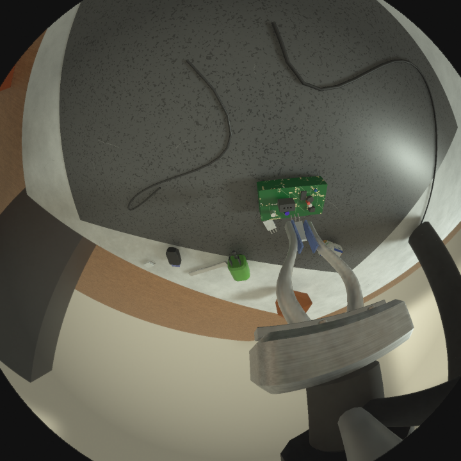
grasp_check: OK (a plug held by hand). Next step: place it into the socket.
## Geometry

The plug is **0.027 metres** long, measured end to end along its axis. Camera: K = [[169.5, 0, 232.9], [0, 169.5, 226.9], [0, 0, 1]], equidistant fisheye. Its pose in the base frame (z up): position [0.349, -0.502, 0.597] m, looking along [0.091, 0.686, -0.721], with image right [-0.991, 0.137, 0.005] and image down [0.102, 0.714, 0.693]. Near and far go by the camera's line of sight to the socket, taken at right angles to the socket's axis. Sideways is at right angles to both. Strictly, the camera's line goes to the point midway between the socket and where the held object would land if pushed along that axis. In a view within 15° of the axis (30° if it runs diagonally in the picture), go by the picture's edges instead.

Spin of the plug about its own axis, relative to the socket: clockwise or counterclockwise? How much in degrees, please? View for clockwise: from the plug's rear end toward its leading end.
Unclear from this view: somewhere between 14 degrees counterclockwise and 52 degrees counterclockwise. I'd look again from closer, or from another side.
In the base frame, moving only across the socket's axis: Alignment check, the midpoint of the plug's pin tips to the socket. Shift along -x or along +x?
+x
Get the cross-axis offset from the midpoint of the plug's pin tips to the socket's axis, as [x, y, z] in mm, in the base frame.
[3.9, 0.4, 0.0]
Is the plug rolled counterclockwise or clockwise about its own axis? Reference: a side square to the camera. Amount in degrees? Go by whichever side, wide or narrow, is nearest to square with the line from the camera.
Unclear from this view: somewhere between 20 degrees clockwise and 18 degrees counterclockwise. A closer look or another angle would help.
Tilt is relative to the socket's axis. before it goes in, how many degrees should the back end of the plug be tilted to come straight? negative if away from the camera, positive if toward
+16°
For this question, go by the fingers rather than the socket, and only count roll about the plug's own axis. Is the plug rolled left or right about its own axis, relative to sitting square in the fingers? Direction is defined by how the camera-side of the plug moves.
Left
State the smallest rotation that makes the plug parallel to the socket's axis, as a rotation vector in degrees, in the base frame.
[18, -2, 0]
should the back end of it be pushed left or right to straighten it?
right
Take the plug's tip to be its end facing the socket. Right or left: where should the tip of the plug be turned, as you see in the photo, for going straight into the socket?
left
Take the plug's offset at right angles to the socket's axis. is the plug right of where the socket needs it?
yes
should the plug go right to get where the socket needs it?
no
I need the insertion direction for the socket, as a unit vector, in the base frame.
[0.00, 0.00, -1.00]
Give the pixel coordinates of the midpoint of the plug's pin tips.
(294, 214)
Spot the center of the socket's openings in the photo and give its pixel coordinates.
(287, 207)
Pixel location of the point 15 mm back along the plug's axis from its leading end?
(297, 228)
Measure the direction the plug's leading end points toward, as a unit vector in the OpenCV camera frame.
[-0.01, -0.88, 0.48]
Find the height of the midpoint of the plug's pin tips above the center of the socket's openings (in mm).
11 mm
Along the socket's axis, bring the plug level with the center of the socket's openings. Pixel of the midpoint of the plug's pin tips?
(291, 207)
